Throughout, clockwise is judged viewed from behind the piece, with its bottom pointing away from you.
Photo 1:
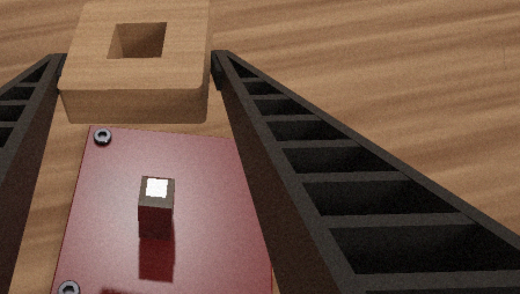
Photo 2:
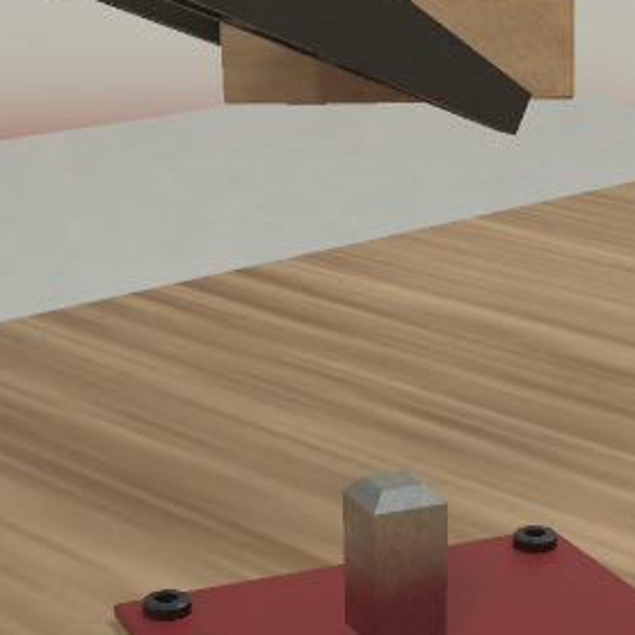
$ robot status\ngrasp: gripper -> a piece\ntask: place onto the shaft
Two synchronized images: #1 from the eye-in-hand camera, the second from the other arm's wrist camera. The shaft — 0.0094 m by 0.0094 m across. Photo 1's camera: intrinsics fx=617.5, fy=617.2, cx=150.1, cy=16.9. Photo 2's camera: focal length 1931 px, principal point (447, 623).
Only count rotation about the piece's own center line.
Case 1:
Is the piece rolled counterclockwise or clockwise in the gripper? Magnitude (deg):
clockwise, 9°

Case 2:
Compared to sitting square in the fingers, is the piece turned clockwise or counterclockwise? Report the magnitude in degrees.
clockwise, 9°
